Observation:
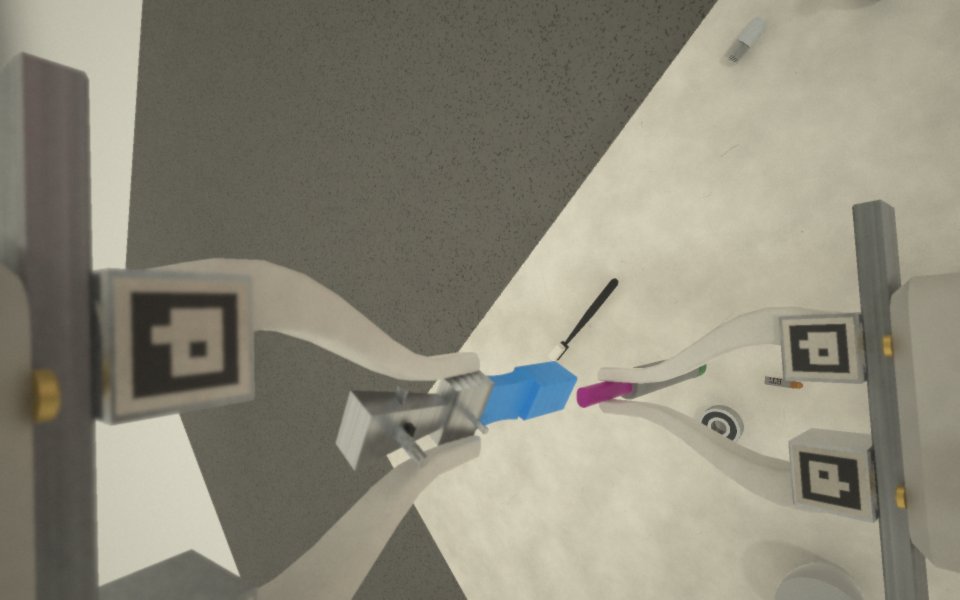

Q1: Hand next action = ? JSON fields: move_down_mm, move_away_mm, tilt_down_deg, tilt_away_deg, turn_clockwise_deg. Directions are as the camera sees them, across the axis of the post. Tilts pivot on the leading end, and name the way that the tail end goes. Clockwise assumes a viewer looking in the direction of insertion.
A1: {"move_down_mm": 5.9, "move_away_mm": 4.8, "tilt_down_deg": 1, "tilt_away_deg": -2, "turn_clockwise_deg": -28}
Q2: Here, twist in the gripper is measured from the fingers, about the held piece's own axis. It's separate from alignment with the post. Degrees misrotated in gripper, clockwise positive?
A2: +28°
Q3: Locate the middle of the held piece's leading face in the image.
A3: (558, 385)
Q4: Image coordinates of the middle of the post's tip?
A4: (582, 397)
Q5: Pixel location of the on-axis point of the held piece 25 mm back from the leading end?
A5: (506, 396)
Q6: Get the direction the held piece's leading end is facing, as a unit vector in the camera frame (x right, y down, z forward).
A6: [0.71, -0.01, 0.71]
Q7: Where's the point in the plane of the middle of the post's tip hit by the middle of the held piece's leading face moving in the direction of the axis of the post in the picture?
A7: (588, 377)
